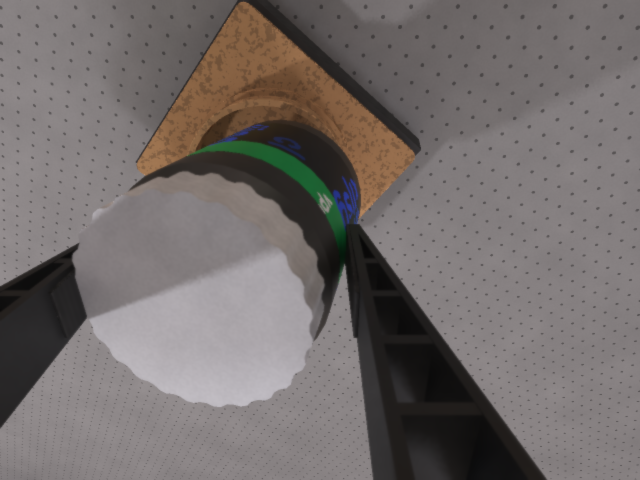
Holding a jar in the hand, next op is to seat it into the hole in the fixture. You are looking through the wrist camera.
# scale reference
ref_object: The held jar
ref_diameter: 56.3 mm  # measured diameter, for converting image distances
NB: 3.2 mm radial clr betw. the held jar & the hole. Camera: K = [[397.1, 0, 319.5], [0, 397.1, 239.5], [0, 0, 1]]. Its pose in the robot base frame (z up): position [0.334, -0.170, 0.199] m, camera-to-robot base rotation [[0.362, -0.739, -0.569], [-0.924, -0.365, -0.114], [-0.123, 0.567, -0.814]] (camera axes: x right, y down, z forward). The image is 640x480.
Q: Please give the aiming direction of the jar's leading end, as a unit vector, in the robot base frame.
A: [-0.12, -0.13, -0.98]
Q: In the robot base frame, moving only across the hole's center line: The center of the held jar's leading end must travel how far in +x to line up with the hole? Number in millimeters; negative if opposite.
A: -4.3
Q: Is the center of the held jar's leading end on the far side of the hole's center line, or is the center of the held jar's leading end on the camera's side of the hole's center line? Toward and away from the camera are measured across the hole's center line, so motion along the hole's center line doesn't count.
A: Camera's side
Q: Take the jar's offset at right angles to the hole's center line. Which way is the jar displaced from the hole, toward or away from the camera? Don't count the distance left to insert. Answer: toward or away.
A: toward
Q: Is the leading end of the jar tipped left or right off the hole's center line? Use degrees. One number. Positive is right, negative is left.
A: 11
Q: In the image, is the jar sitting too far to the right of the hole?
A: Yes
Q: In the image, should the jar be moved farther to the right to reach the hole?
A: No
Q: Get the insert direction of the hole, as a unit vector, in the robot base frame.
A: [-0.18, 0.06, -0.98]
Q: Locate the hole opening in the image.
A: [267, 185]
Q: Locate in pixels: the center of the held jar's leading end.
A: [286, 196]
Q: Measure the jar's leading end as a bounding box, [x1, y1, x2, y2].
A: [221, 125, 355, 257]
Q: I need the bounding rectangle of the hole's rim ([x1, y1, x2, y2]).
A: [191, 105, 342, 251]
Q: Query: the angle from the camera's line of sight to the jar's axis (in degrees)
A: 25°
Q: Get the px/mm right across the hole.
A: 2.5
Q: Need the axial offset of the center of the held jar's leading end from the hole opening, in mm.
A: 16.4 mm
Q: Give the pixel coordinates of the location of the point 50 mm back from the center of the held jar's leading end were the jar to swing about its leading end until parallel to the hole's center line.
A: [272, 261]
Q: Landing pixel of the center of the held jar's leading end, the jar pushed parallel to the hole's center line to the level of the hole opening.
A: [289, 182]
